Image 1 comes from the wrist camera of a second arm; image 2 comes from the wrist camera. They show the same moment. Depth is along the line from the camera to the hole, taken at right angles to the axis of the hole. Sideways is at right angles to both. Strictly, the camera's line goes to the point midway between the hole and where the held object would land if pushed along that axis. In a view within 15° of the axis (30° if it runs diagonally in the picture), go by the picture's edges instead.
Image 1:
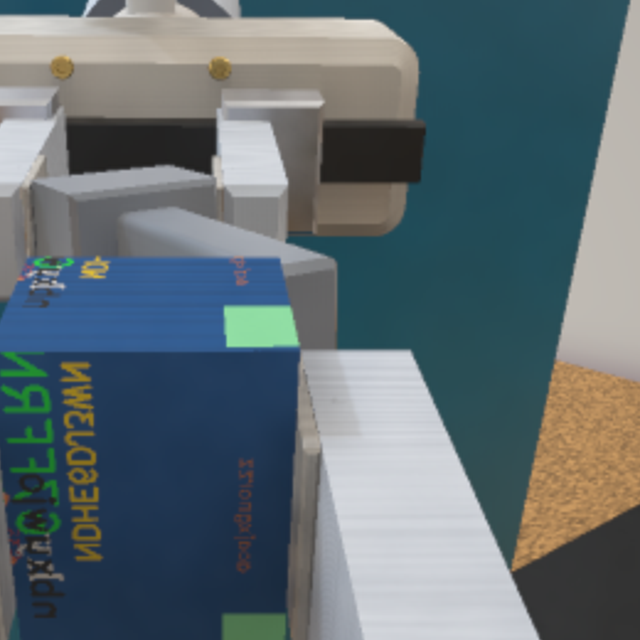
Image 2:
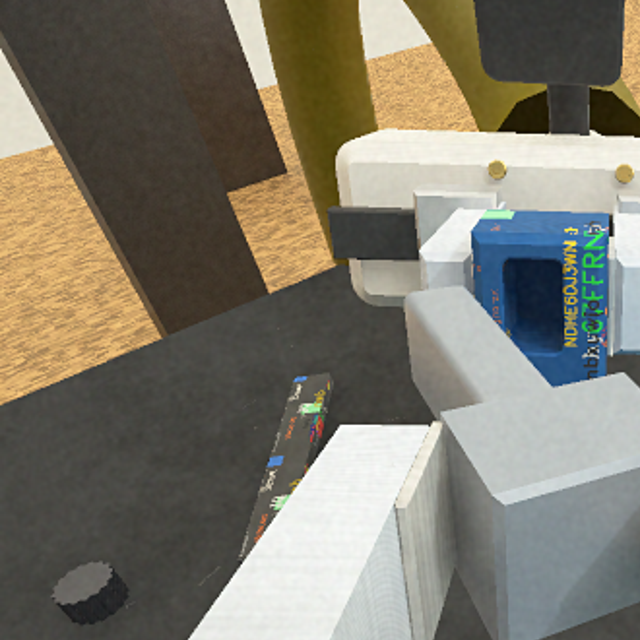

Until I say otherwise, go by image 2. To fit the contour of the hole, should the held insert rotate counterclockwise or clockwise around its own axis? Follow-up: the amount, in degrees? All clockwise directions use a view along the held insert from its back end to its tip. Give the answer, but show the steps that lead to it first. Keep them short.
Across its tip, its midline runs from (413, 338) to (461, 329)
Matched to the hole, that would run from (413, 338) to (461, 329)
So it's rolled about 0°
Answer: 0°
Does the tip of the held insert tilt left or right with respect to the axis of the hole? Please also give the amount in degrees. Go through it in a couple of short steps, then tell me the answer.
Tip at (437, 333)
50 mm back along its center line: (557, 497)
If it were straight, that would be at (353, 475)
The difference has a component of 196.8 px right
At about 8.13 px/mm, that's 196.8 / 8.13 = 24.2 mm
Its back end leans asin(24.2 / 50) = 29° that way, so its tip points left
Answer: left, 29°
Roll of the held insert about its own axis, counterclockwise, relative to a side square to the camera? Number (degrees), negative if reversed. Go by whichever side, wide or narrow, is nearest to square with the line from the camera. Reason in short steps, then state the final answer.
Across its tip, its midline runs from (413, 338) to (461, 329)
Square to the camera, that would run from (417, 347) to (458, 319)
So it's rolled about 28° clockwise
Answer: -28
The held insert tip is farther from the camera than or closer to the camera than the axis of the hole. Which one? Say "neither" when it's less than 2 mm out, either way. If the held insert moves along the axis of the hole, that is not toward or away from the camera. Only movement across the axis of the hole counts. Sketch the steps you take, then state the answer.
Image 2: tip at (437, 333), hole at (533, 308)
Image 1: tip at (305, 336), hole at (170, 369)
Let g be the gap along the axis, d the offset away from image 2's camera, and s the offset to the right in image 2
s ≈ -13.8 mm
In image 2 it looks 9.3 mm out along the axis: 0.31 g + 0.94 d + 0.14 s = 9.3
In image 1 it looks 4.8 mm out along the axis: 0.47 g - 0.78 d - 0.43 s = 4.8
Solving: g = 11.3 mm, d = 8.2 mm
Answer: farther
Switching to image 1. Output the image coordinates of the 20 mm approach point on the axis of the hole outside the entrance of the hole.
(173, 296)
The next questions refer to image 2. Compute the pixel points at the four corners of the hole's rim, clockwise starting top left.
(501, 259), (563, 260), (563, 354), (505, 352)
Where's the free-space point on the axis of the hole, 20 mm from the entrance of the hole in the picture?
(523, 344)
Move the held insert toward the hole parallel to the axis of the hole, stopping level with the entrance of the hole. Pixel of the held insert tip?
(449, 313)
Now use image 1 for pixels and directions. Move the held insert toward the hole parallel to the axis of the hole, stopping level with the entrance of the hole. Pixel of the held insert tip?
(315, 381)
